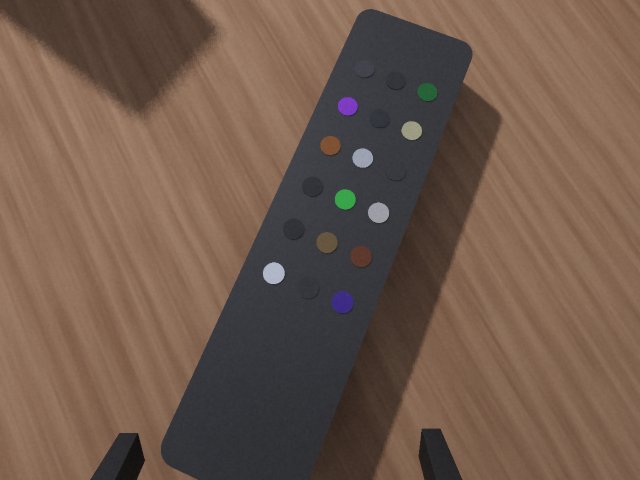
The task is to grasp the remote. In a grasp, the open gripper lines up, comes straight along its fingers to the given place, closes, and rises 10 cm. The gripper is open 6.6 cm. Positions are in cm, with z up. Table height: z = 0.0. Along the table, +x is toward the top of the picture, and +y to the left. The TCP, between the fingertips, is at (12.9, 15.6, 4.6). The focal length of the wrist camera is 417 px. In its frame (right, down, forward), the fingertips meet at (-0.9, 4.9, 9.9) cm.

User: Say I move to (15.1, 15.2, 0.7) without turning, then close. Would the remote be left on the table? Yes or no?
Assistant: Yes
